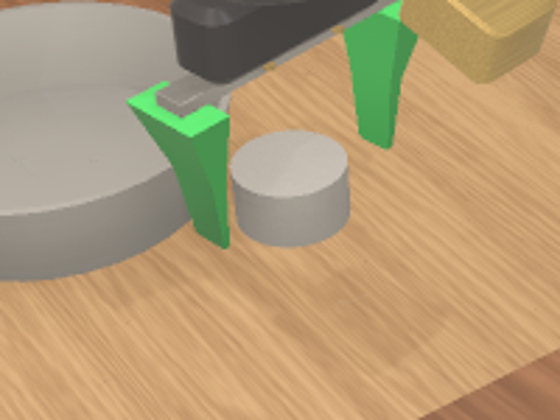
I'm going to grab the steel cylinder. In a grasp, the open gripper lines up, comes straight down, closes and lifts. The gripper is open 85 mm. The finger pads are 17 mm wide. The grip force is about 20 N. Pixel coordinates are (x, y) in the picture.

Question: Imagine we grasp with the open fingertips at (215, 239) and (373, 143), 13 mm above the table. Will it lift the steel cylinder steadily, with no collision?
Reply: Yes.
